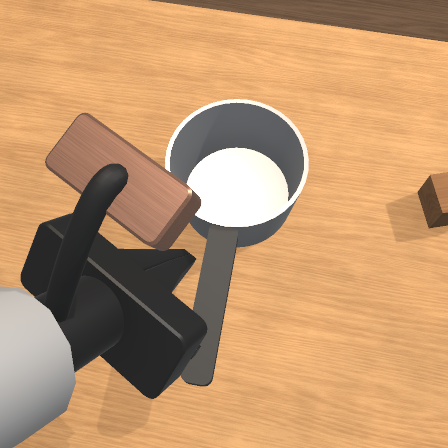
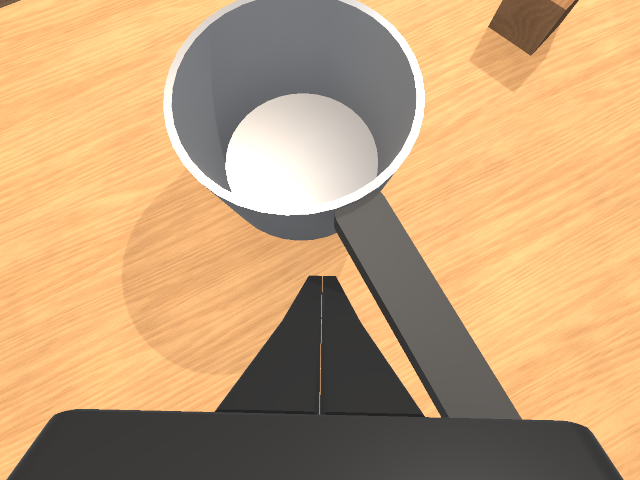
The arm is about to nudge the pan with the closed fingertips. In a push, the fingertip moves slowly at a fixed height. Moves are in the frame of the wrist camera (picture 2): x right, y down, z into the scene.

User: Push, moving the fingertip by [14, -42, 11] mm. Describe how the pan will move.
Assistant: It slides, and turns counterclockwise by about 20° (seen from above).

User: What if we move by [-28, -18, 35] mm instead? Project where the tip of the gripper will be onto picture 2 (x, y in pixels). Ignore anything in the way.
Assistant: [271, 242]

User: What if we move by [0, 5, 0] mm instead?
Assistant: [322, 292]

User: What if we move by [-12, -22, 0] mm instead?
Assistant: [295, 232]

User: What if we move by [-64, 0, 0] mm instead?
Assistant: [184, 280]
